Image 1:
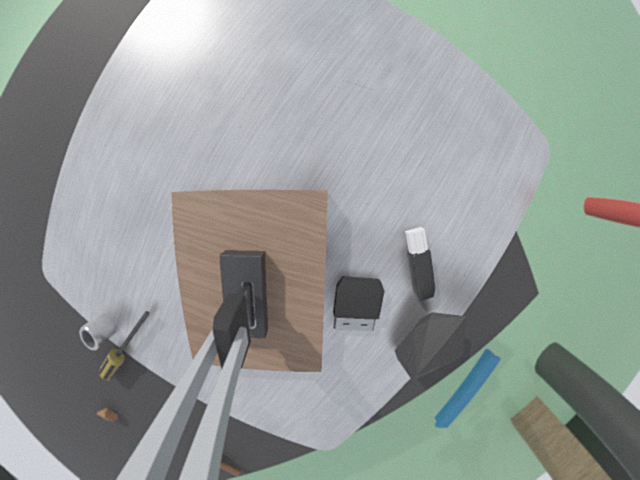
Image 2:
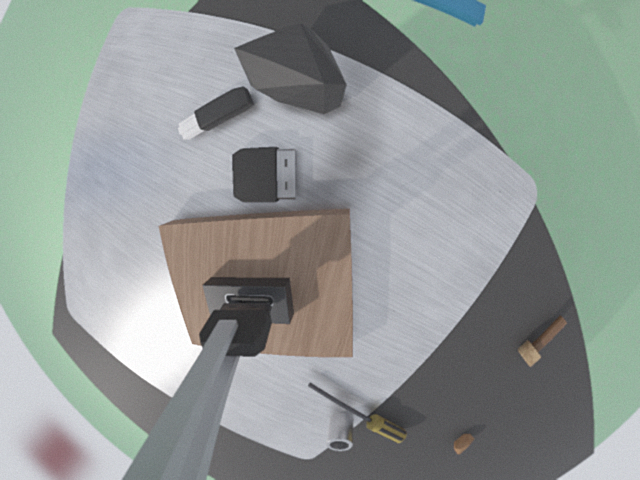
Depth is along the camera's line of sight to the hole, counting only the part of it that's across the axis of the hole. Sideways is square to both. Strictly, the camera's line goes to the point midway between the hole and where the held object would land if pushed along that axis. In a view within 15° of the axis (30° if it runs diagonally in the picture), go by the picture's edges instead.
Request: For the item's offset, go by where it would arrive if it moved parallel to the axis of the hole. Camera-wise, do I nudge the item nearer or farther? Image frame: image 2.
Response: nearer
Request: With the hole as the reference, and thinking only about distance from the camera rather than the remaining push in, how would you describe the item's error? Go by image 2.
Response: Further from the camera than the target
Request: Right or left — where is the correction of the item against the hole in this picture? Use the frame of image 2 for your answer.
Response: Left
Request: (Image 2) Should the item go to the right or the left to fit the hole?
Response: It should go to the left.
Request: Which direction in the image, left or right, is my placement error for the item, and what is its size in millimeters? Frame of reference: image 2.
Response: Right, 1.2 mm
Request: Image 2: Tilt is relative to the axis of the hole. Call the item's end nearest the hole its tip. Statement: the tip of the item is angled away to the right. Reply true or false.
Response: false
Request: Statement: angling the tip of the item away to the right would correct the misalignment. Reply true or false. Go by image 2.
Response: true
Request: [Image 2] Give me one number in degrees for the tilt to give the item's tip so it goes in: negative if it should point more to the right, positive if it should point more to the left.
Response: -6°
